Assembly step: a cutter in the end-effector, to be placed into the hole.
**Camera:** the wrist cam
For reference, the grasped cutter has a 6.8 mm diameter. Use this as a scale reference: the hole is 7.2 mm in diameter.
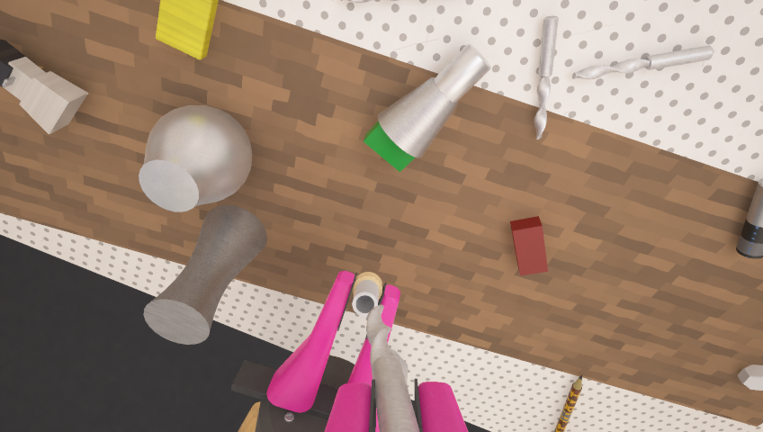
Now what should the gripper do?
Tilt the cutter's tail end 6.1° to the left, pivoting on its leading end. Move the cutter 3.8 mm to the left and 8.8 mm away from the viewer. Then guide it straight in.

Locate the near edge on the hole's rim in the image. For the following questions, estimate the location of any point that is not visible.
(366, 295)

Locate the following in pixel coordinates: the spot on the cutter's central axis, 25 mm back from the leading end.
(382, 349)

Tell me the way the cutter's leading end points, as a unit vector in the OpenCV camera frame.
[-0.09, -0.13, 0.99]

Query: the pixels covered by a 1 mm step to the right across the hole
2.6

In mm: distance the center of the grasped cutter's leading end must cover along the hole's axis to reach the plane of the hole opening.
30.6 mm

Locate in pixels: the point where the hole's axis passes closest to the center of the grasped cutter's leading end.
(359, 338)

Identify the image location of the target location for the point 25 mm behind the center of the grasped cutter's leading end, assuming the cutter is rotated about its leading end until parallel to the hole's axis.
(371, 349)

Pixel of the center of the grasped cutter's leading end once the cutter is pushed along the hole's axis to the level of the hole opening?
(377, 283)
